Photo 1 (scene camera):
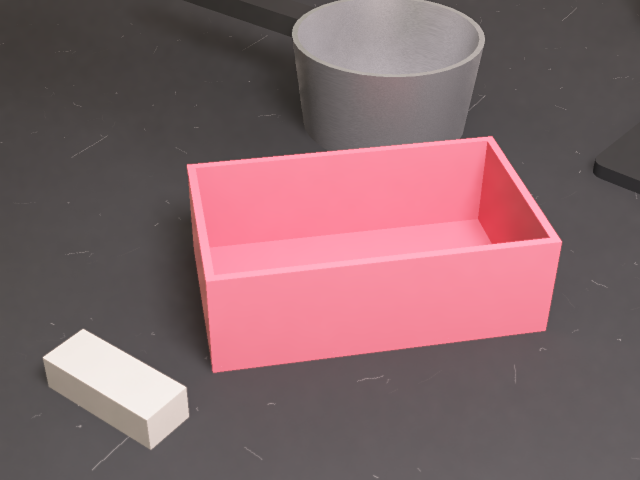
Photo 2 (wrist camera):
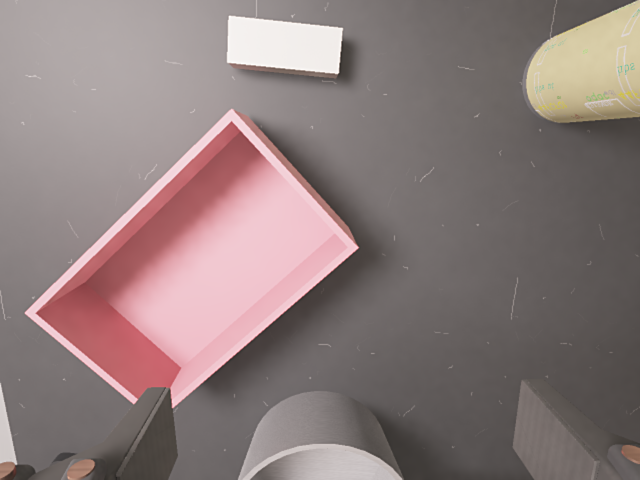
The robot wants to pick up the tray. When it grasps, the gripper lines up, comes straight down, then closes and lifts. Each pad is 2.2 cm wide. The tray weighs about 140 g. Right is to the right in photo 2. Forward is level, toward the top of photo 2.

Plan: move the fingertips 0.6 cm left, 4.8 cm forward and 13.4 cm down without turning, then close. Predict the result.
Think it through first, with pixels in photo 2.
Open fingertips: (233, 190) and (397, 188)
Their height above the table: 3.4 cm
Way in: clear.
The fingers overlap it by 1.9 cm from their tips.
Width at the pads: 2.3 cm
Once gripped, the pads press on it head-on.
Weight: about 140 g
Center of mass: (205, 262), 8.0 cm horizontally from the middle of where it's gripped
The pads can hold that.
Answer: It's held firmly, and lifts cleanly.

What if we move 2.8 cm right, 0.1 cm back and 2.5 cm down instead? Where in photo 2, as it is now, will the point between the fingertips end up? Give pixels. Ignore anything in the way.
(421, 369)

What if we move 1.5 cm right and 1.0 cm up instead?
(410, 444)
